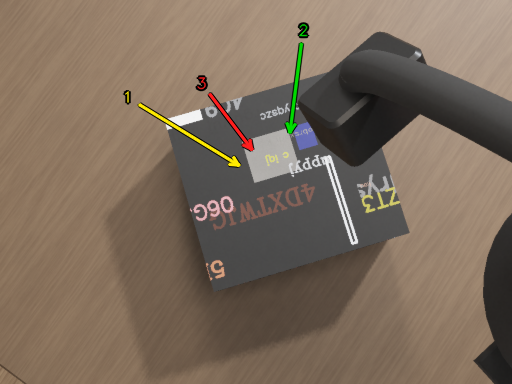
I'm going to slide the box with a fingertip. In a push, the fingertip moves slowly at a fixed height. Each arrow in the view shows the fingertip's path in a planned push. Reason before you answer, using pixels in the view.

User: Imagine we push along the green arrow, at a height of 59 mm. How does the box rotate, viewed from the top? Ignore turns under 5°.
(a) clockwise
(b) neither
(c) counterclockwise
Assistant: Center of mass: (283, 183)
Path: (301, 44) to (290, 131)
Looking along the push, its line passes 1 mm right of the center of mass.
That leaves almost no lever to turn it.
Answer: b
